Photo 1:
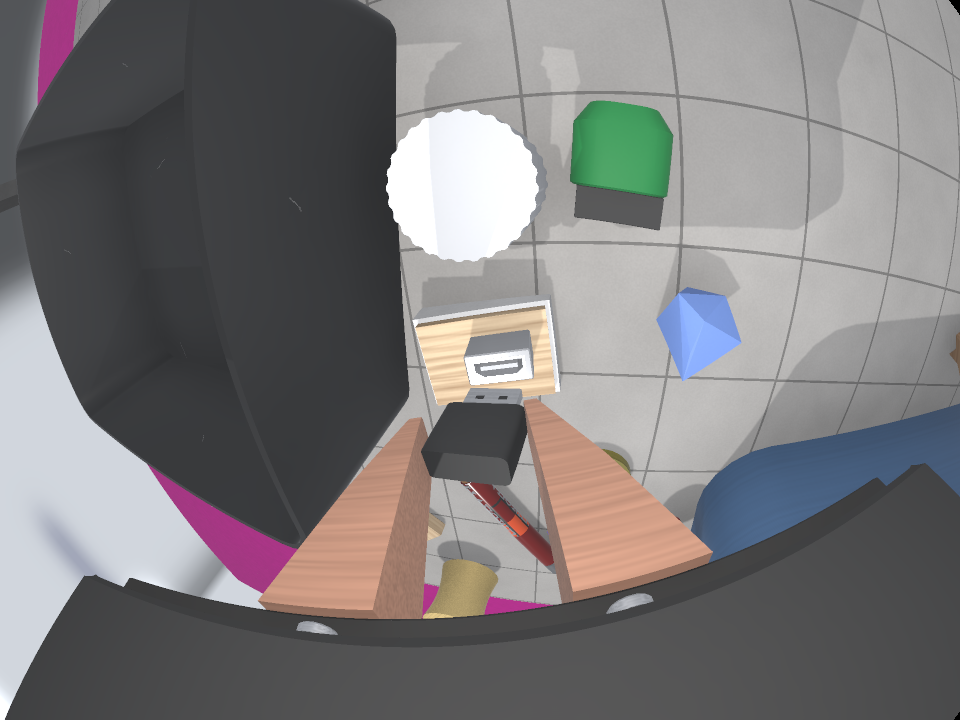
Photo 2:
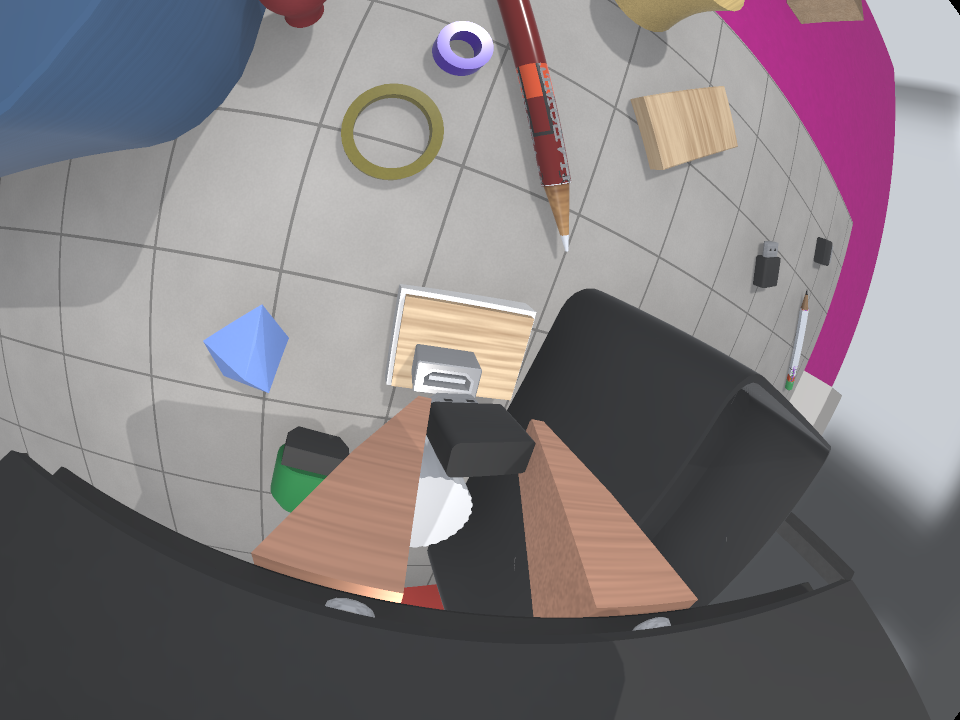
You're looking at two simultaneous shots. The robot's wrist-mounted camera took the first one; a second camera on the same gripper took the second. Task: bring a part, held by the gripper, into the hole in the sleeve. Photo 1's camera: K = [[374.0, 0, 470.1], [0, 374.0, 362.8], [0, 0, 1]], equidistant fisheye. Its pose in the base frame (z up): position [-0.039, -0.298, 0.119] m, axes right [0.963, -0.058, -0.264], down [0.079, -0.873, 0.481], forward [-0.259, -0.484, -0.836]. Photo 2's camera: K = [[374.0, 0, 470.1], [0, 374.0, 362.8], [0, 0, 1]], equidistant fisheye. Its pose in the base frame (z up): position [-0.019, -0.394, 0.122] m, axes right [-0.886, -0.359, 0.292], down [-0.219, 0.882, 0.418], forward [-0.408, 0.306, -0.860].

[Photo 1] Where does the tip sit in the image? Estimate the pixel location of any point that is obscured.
(497, 394)

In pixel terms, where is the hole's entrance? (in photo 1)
(498, 368)

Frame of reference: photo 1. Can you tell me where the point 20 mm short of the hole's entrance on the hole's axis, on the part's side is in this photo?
(492, 406)

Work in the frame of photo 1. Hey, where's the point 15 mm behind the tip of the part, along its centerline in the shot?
(480, 432)

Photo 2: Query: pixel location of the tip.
(452, 400)

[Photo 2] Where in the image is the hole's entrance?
(447, 380)

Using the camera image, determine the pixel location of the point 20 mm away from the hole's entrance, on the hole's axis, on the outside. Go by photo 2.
(456, 416)

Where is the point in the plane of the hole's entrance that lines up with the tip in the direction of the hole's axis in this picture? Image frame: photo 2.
(446, 378)

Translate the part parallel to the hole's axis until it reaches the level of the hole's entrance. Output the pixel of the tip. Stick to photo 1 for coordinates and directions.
(500, 370)

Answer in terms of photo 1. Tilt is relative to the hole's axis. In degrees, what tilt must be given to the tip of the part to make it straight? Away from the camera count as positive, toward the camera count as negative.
+5.9°

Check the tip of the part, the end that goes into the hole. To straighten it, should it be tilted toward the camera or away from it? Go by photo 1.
Away from it

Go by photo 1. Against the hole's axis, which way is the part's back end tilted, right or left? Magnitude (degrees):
9.7° left

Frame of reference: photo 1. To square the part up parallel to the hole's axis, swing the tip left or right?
left

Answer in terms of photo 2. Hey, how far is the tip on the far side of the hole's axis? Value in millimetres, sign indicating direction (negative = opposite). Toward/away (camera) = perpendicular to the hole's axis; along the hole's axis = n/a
-0.8

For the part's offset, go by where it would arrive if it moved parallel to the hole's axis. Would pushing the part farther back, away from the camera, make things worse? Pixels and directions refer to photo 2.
No
